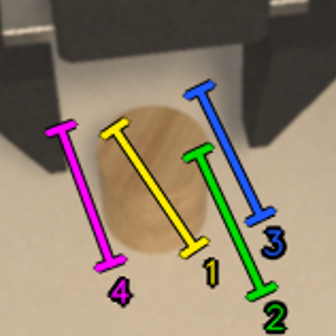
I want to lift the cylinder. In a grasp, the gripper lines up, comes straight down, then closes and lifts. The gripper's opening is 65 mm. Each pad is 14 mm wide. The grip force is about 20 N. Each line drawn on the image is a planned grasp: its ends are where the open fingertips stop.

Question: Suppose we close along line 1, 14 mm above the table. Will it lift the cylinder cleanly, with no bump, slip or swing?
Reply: Yes
